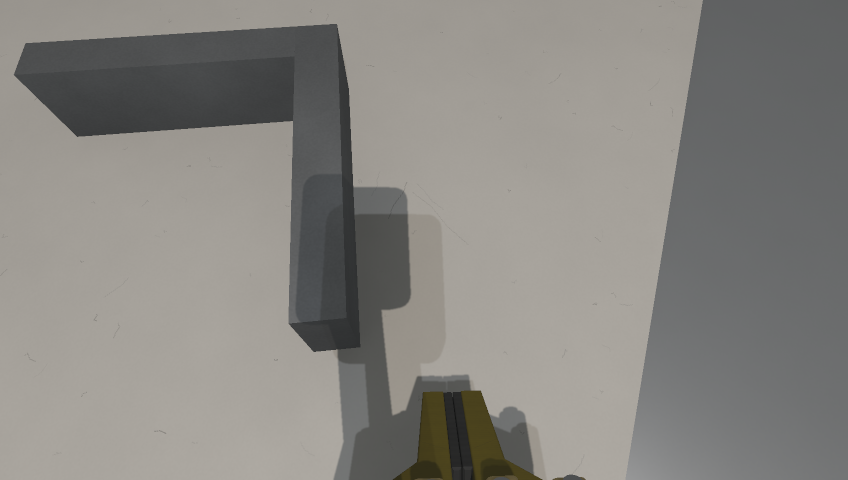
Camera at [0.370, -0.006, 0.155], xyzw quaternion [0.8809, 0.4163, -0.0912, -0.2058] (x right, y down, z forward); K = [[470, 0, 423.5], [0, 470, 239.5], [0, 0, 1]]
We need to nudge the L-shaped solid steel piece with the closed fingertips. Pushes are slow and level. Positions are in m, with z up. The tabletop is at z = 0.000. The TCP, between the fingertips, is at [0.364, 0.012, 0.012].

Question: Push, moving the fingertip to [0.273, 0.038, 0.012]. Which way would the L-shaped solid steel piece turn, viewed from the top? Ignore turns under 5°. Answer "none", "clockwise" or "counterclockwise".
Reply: none
